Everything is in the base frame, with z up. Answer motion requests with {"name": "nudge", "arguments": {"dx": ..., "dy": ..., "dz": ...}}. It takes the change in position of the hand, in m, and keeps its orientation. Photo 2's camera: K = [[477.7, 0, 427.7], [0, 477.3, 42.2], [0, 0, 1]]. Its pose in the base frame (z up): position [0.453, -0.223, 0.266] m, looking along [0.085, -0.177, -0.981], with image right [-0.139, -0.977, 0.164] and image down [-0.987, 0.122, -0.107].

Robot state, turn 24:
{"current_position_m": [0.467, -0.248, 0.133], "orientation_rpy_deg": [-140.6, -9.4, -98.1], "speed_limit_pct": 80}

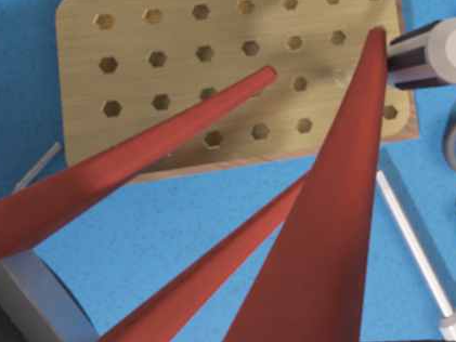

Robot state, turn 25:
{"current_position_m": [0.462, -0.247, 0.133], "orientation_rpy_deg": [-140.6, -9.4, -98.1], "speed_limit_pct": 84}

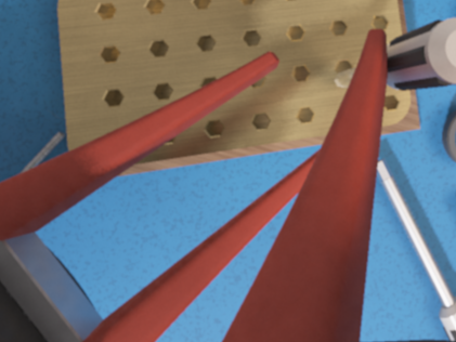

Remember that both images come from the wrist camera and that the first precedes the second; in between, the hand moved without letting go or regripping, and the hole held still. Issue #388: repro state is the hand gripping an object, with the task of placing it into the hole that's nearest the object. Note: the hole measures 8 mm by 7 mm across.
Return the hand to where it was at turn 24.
{"name": "nudge", "arguments": {"dx": 0.005, "dy": -0.001, "dz": 0.000}}
